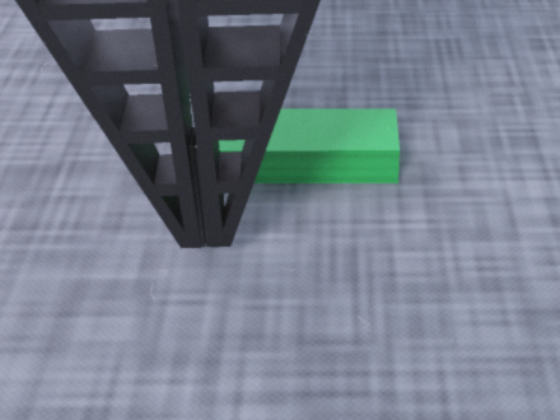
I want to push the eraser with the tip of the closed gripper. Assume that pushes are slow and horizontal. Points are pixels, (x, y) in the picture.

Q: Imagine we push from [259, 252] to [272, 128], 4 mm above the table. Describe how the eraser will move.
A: It slides, and turns clockwise by about 35° (seen from above).

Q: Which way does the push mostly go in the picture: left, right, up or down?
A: up
